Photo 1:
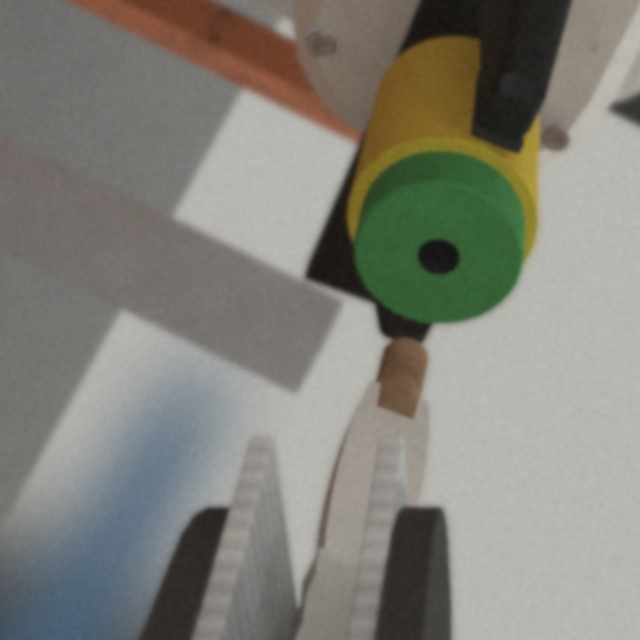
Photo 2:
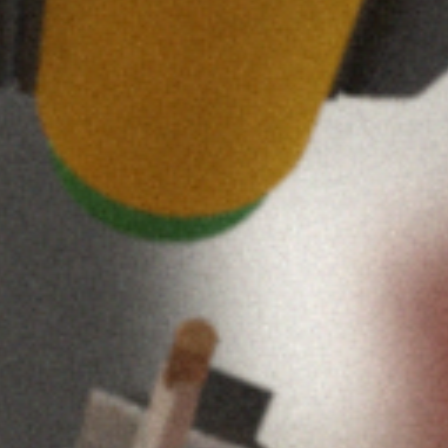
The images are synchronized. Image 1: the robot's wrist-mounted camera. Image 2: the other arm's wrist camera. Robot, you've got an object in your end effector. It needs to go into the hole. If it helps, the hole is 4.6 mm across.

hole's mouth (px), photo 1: [438, 256]
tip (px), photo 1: [405, 355]
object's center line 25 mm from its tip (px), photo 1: [354, 573]
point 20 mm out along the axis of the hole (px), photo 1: [423, 372]
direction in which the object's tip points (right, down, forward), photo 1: [0.05, -0.51, 0.86]
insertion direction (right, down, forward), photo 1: [0.00, -0.51, 0.86]
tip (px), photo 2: [197, 335]
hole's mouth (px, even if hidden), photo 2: [164, 146]
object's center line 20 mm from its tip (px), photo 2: [165, 426]
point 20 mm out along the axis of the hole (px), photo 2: [136, 266]
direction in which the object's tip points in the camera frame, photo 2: [0.08, -0.62, -0.78]
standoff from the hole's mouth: 2.70 cm
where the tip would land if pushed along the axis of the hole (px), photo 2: [248, 186]
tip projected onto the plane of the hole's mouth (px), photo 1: [429, 197]
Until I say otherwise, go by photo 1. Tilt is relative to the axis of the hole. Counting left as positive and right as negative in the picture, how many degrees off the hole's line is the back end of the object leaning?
3°
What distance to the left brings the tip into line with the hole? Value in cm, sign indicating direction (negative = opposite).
-0.18
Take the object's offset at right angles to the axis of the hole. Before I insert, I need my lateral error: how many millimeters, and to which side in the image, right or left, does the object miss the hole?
1.8 mm, left
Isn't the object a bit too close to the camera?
Yes
